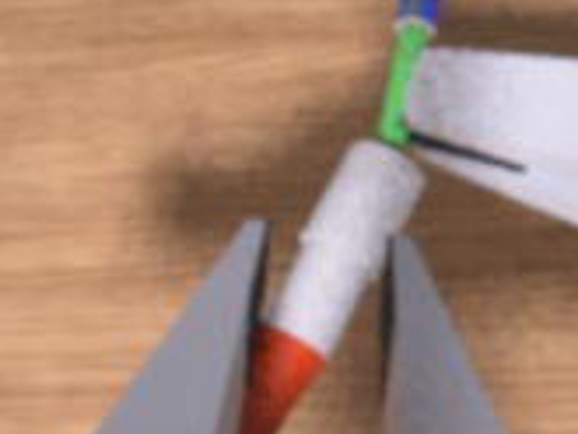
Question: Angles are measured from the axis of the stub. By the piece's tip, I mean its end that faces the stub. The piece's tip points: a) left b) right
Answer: b
